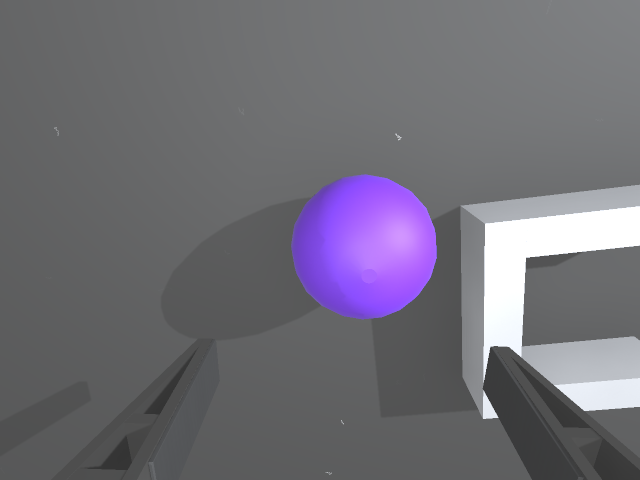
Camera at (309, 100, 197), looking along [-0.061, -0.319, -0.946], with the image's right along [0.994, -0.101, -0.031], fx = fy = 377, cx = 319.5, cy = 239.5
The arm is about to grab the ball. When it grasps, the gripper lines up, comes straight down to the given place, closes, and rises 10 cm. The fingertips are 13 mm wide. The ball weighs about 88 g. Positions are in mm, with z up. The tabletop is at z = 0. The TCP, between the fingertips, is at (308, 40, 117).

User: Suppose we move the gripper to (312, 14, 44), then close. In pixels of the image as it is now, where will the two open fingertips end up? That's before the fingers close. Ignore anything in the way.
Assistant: (284, 307) and (430, 311)

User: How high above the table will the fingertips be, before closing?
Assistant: 44 mm

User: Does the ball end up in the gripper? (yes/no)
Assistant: no
